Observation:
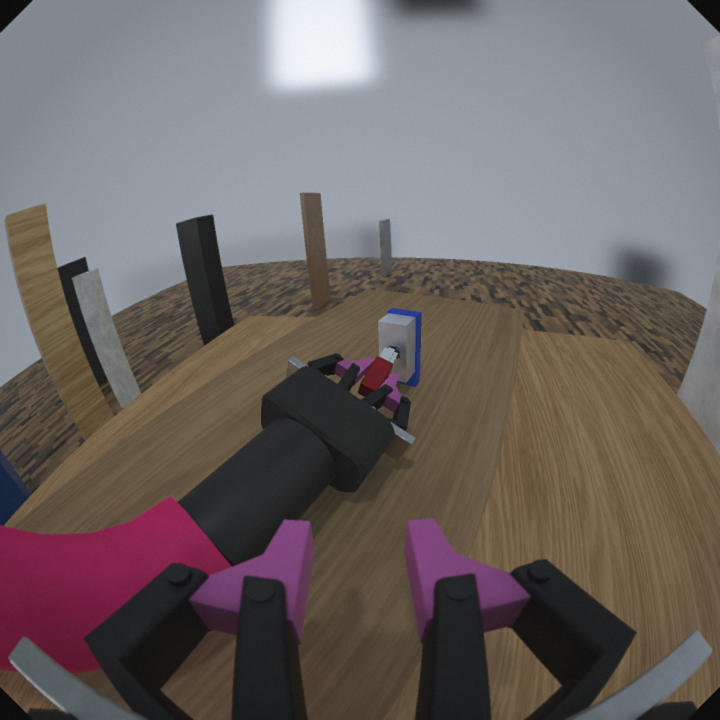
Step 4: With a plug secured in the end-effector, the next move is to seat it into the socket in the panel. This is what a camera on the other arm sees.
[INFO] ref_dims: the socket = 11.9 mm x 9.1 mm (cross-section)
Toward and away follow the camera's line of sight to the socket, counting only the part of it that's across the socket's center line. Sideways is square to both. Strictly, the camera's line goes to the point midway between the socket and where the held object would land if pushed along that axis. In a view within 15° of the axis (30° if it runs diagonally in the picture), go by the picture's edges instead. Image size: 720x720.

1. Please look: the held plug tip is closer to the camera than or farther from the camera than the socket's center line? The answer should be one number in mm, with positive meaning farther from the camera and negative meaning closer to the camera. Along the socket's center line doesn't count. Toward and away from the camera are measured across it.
-1.9
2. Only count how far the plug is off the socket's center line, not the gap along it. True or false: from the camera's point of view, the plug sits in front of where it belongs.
True
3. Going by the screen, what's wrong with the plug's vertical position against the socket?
It's high
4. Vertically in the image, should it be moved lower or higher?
Lower
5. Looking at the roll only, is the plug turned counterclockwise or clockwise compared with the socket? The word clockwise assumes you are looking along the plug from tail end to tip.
clockwise
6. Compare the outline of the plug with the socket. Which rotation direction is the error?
Clockwise
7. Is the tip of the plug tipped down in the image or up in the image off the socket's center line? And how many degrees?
up, 11°
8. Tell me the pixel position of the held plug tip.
(390, 352)
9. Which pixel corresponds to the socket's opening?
(393, 353)
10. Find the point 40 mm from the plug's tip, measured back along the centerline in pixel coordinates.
(370, 387)
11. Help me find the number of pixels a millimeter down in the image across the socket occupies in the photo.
1.2
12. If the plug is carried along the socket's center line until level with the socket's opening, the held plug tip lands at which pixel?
(392, 350)
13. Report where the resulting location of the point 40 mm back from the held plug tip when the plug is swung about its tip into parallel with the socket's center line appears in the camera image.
(366, 376)
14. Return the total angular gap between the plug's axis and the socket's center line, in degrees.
13°
